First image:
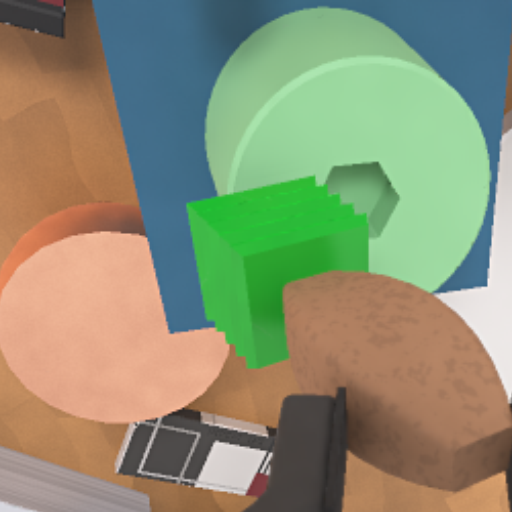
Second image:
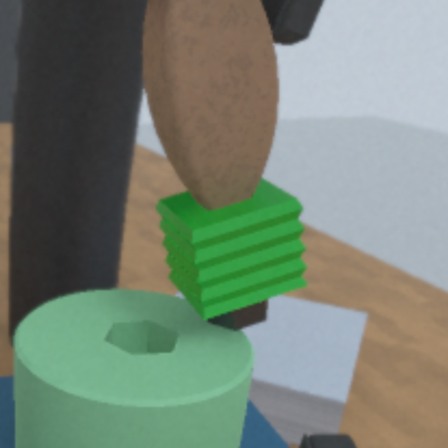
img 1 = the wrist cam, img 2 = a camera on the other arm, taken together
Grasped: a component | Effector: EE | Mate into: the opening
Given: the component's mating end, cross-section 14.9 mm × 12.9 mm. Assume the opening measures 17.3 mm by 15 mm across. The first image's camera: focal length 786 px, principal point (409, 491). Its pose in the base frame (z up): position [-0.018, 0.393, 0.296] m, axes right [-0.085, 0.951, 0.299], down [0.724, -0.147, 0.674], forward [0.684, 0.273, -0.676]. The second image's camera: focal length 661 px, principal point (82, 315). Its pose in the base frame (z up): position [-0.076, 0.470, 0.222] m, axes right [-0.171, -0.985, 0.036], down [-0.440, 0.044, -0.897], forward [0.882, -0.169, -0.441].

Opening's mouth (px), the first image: (356, 203)
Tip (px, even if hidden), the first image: (240, 230)
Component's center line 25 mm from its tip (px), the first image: (304, 291)
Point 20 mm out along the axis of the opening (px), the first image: (386, 253)
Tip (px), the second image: (238, 313)
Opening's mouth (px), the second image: (142, 337)
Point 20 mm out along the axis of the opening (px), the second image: (149, 250)
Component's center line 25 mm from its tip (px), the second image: (225, 210)
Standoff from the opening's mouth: 3.4 mm
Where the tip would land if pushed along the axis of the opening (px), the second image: (236, 326)
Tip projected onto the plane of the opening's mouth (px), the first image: (237, 222)

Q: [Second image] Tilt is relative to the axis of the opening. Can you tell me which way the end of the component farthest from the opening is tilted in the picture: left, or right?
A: Left

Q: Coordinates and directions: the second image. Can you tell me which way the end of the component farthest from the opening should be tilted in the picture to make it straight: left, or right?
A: Right

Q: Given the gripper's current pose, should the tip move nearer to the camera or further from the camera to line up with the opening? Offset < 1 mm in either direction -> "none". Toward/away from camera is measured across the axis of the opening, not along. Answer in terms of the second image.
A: Nearer

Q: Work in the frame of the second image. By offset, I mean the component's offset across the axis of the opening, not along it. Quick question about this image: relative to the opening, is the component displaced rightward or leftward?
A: It's displaced rightward.

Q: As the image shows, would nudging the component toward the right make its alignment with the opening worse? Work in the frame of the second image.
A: Yes

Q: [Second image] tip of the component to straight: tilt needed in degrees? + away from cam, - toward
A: -7°

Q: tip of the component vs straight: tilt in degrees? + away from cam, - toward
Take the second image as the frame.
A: +7°

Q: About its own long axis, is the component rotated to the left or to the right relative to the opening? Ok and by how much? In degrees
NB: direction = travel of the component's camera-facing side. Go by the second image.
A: Left, 1°

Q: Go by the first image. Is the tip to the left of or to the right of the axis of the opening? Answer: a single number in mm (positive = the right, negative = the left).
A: -21.7

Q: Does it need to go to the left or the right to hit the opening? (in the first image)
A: right
